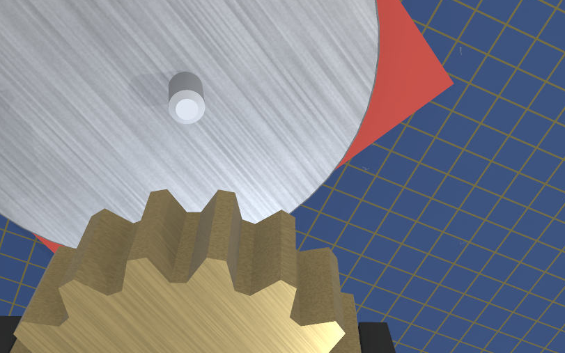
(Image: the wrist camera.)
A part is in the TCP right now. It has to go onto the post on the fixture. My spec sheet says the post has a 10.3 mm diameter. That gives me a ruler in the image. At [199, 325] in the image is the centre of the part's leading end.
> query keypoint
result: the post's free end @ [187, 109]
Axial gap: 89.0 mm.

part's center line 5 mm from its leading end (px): [196, 344]
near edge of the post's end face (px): [186, 98]
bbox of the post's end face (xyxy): [175, 98, 198, 119]
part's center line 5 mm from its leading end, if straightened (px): [200, 342]
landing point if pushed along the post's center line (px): [187, 140]
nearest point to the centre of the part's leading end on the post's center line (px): [198, 280]
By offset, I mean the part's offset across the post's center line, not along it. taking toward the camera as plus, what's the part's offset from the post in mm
-9.4 mm
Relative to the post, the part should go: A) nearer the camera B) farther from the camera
A
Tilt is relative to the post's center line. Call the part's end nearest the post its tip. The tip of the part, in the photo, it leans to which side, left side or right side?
right
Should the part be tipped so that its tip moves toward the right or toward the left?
Its tip should move toward the left.
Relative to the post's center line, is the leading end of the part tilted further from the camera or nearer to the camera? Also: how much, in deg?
nearer, 3°
